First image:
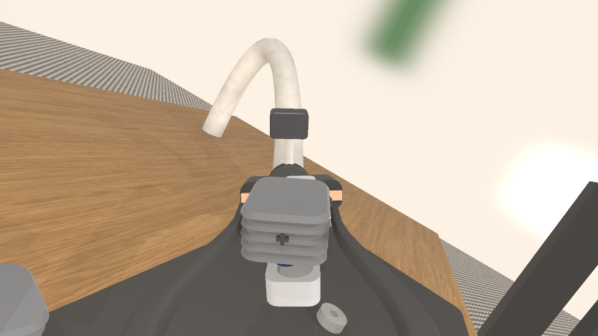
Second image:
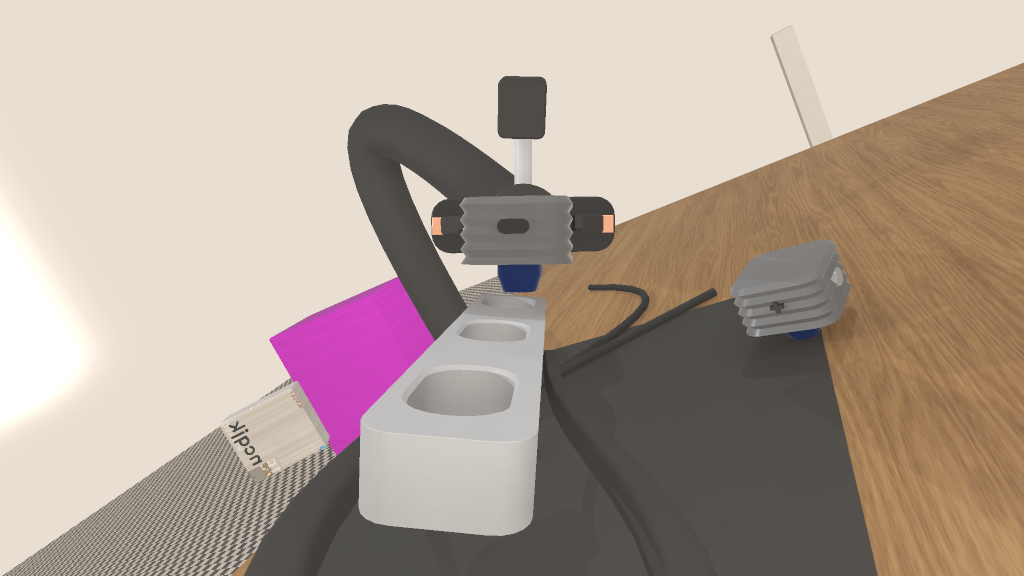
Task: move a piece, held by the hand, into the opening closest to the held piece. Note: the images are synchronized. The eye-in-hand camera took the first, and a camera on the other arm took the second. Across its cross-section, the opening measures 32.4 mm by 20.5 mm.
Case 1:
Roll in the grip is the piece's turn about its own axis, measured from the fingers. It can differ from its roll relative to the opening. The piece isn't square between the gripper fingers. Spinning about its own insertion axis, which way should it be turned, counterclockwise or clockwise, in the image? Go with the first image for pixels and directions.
counterclockwise

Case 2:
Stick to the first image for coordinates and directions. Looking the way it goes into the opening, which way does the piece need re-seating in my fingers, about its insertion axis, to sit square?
Counterclockwise

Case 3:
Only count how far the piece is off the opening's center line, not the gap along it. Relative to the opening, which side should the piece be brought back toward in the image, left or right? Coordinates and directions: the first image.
Right

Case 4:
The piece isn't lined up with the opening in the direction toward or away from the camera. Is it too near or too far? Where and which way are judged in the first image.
Too near

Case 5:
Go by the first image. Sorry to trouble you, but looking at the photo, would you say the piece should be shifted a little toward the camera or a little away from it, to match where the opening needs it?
away

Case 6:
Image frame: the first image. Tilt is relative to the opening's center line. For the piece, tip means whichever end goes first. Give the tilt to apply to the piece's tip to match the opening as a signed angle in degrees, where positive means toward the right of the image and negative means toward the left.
+4.0°

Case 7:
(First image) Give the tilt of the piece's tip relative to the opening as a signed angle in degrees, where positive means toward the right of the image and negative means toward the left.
-4.0°

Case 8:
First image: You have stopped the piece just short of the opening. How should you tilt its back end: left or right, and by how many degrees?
Left, 4.0°
